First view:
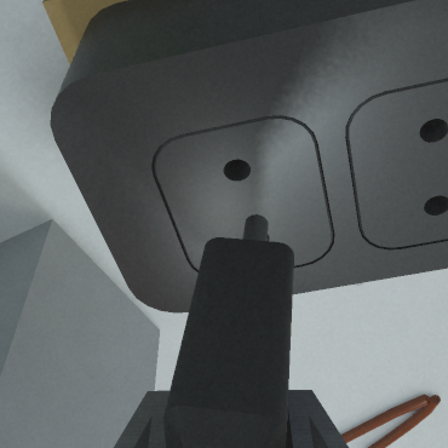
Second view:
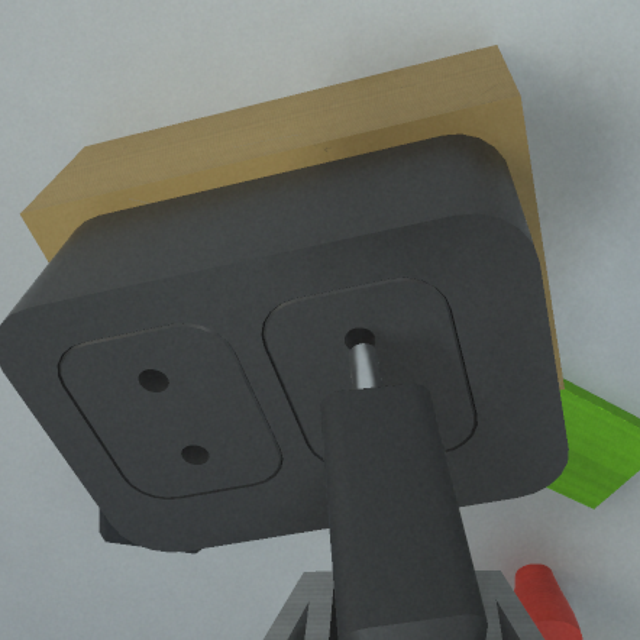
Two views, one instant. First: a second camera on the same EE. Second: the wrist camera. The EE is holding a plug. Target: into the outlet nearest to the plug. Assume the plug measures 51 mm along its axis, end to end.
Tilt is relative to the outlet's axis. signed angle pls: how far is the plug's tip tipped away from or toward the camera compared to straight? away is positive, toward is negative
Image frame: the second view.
-4°
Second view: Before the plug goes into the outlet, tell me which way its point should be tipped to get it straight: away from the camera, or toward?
Away
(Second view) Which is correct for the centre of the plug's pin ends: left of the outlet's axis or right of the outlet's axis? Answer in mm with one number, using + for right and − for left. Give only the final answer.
-2
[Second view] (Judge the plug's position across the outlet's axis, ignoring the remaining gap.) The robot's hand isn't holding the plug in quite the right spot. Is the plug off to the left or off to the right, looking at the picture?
It's off to the left.
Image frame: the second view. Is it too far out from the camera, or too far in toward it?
Too far in toward the camera, 6 mm.
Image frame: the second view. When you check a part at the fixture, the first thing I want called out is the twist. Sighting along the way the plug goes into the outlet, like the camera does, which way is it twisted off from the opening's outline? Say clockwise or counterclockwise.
clockwise
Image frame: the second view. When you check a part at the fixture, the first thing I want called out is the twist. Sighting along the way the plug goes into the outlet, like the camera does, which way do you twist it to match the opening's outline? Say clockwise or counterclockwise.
counterclockwise
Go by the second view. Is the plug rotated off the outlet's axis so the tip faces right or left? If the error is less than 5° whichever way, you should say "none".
left
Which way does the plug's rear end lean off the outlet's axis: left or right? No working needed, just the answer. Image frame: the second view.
right
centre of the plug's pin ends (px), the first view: [255, 260]
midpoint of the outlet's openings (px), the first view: [247, 206]
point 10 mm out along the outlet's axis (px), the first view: [249, 240]
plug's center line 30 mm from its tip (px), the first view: [239, 390]
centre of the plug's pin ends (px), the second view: [364, 395]
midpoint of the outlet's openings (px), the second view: [374, 382]
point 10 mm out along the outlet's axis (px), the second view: [372, 421]
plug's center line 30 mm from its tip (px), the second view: [389, 564]
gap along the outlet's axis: 10 mm
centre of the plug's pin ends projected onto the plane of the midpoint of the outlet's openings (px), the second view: [366, 357]
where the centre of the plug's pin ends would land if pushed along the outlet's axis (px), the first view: [253, 226]
